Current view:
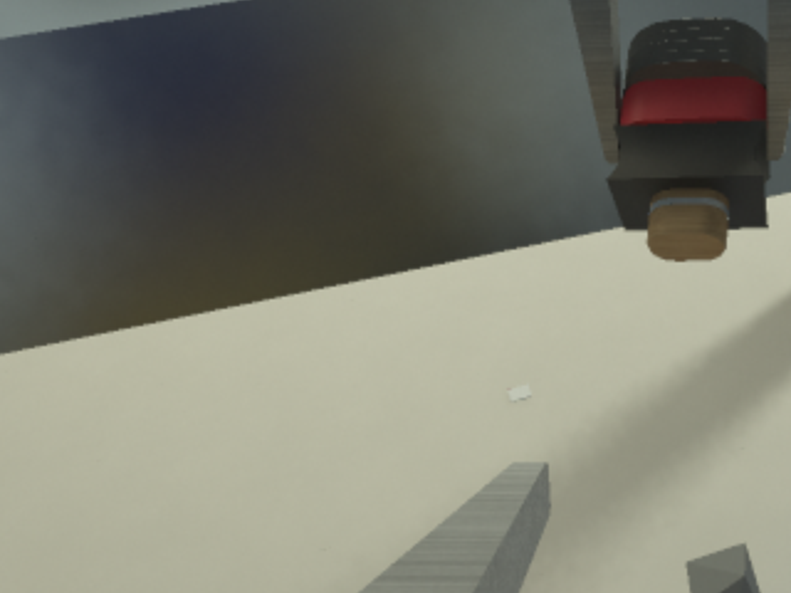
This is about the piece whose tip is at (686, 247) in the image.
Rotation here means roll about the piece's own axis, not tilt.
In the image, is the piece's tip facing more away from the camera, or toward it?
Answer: toward
